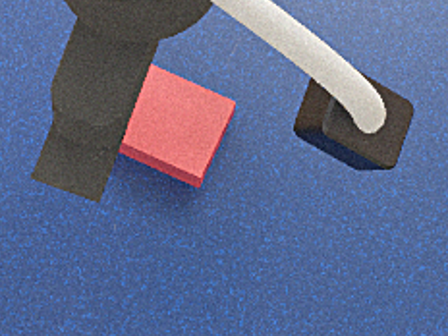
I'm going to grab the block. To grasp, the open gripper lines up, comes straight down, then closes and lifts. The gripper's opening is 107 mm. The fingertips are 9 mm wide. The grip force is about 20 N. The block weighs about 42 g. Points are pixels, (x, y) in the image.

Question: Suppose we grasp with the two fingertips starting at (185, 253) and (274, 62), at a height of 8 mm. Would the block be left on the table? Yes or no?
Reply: Yes
